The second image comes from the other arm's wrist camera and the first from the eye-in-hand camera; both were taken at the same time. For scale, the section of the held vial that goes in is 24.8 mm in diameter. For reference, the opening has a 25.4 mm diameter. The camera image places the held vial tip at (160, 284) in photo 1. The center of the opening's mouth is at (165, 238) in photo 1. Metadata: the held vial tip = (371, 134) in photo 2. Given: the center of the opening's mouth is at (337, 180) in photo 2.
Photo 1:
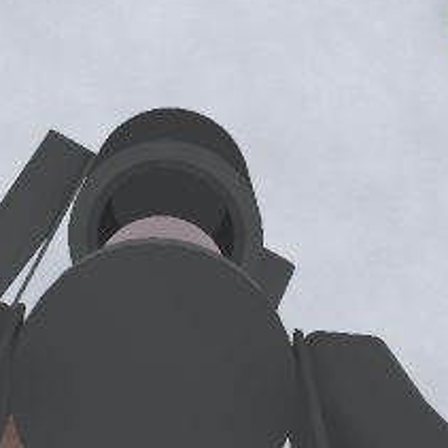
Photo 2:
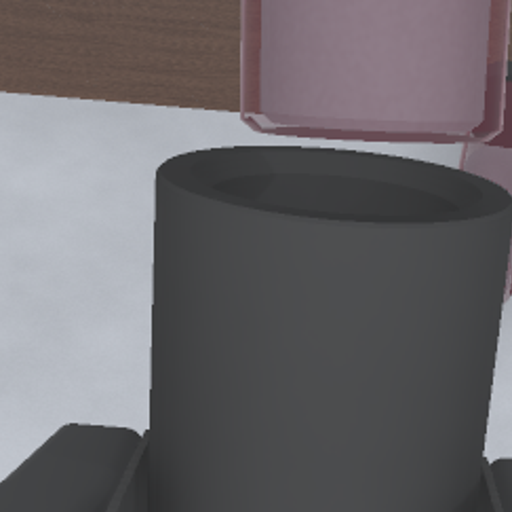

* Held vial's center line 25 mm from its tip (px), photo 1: (159, 299)
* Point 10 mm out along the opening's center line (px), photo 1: (164, 249)
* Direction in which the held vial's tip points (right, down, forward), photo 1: [-0.03, -0.14, 0.99]
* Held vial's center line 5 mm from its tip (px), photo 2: (373, 79)
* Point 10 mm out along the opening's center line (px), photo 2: (345, 77)
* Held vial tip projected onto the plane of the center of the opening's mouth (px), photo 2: (365, 197)
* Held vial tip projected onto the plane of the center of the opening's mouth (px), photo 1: (161, 277)
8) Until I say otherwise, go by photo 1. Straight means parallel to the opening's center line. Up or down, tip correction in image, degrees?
Up 7°
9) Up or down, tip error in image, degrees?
Down 7°
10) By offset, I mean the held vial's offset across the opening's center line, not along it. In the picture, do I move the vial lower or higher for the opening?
Move it higher in the picture.
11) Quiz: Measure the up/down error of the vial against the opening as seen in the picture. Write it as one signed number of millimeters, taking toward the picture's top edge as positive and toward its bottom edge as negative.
-7.3 mm
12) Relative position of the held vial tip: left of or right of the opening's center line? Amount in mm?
0.8 mm left
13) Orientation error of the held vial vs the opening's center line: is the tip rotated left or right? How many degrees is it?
1° left
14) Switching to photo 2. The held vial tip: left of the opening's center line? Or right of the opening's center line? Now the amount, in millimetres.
2.9 mm right
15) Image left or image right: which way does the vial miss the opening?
Image right
